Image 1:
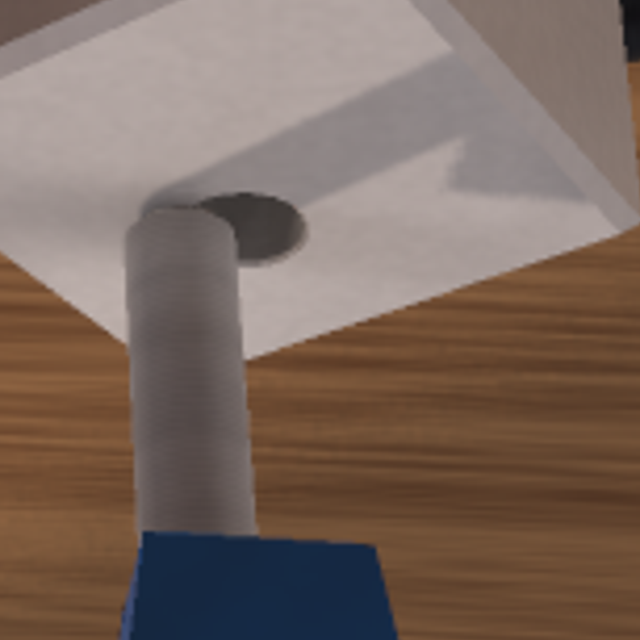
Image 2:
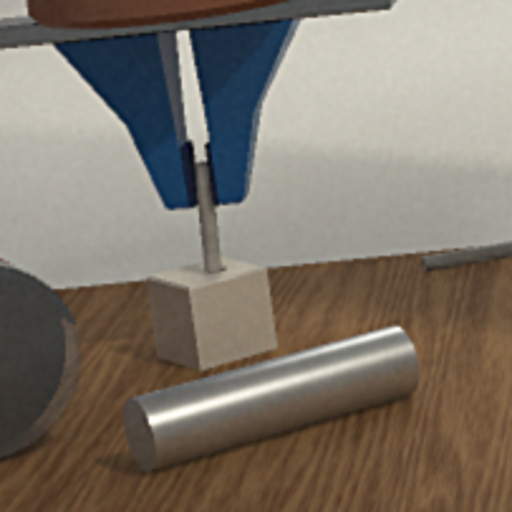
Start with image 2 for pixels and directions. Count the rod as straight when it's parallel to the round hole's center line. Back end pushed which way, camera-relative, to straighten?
Toward the camera.
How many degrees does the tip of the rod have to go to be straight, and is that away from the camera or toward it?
3°, away from the camera
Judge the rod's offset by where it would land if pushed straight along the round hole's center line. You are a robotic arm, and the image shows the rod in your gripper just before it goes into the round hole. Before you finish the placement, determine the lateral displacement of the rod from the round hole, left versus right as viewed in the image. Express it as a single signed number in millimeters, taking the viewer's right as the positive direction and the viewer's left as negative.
-0.9 mm
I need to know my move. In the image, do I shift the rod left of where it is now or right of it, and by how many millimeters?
Right of it, 0.9 mm
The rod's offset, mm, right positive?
-0.9 mm
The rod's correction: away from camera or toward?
Away from the camera.
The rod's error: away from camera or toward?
Toward the camera.
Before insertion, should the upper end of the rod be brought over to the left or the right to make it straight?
left
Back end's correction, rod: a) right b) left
b
